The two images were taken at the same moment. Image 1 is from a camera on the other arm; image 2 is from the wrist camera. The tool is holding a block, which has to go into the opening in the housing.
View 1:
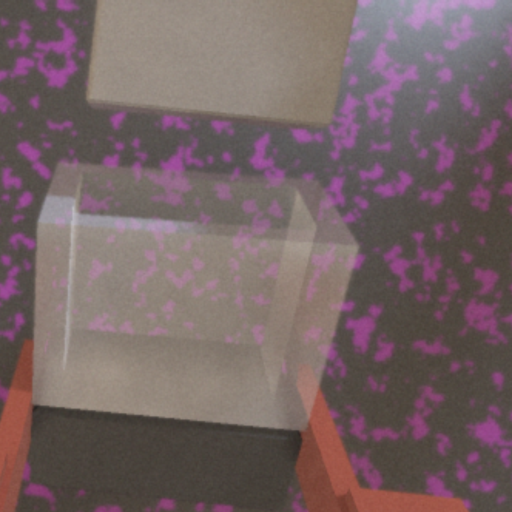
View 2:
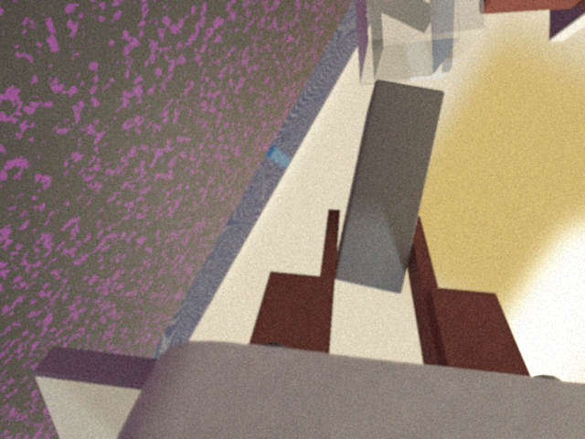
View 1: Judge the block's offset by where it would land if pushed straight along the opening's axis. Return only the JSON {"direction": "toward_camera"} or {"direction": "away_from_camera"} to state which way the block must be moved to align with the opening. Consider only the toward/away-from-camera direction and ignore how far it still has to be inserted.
{"direction": "toward_camera"}
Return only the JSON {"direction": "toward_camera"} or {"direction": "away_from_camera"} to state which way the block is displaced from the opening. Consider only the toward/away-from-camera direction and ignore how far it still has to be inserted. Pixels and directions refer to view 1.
{"direction": "away_from_camera"}
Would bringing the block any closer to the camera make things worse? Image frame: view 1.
No
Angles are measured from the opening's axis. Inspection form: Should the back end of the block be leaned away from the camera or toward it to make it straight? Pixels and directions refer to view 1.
The back end should be leaned 16° toward the camera.
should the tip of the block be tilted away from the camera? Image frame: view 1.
yes
